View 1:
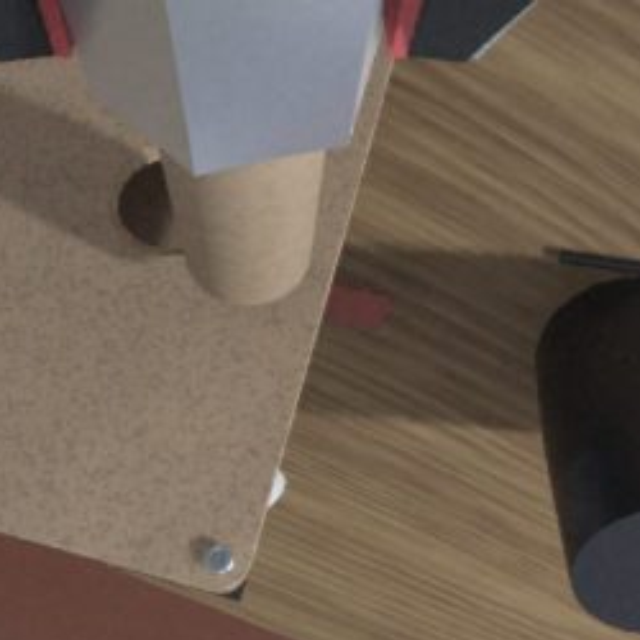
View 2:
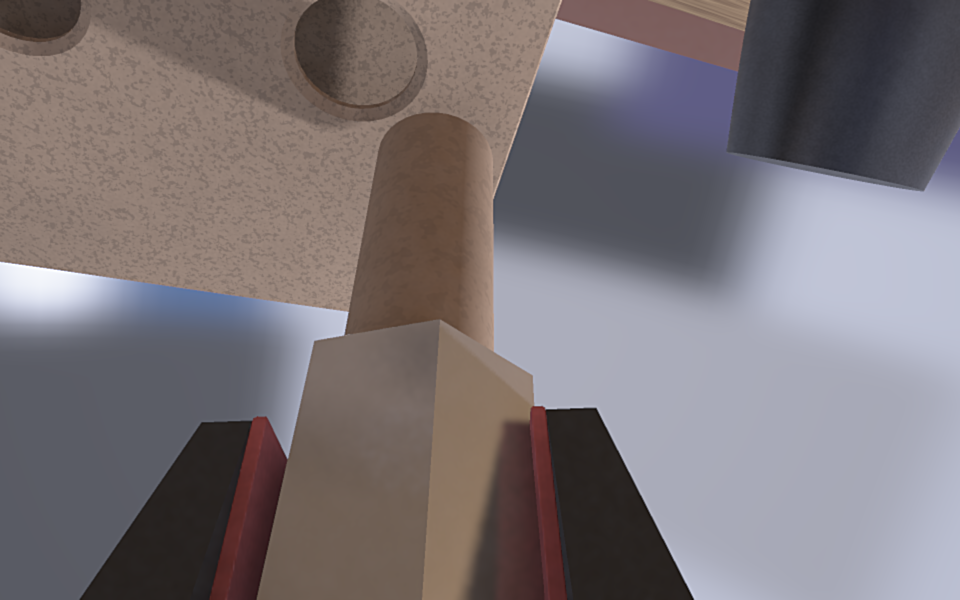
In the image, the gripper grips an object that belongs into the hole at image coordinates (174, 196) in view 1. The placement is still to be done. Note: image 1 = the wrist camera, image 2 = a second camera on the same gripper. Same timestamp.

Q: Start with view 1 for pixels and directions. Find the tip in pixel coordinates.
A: x=247, y=248

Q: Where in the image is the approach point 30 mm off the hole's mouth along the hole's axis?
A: x=161, y=102

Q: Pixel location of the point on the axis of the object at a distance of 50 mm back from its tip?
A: x=238, y=66

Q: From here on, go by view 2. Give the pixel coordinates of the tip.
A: x=435, y=162

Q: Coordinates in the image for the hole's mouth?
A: x=355, y=58

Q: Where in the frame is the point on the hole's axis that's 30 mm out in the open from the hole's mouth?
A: x=334, y=157

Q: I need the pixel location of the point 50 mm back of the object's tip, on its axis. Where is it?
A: x=415, y=387

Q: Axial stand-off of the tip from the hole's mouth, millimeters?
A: 9 mm

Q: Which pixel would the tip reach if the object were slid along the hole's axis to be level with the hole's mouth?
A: x=436, y=134

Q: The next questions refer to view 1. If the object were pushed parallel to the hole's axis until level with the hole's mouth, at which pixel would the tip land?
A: x=246, y=271

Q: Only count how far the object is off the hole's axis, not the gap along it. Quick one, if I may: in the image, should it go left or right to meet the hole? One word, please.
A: left

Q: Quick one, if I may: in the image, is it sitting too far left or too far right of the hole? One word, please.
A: right

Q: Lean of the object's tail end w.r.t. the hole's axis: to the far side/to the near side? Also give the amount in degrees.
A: near side, 1 deg

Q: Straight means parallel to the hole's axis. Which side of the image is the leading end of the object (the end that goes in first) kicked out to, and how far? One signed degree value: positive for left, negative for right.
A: -2°

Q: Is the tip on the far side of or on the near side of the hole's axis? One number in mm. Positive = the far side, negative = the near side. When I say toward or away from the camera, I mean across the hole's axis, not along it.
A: -17
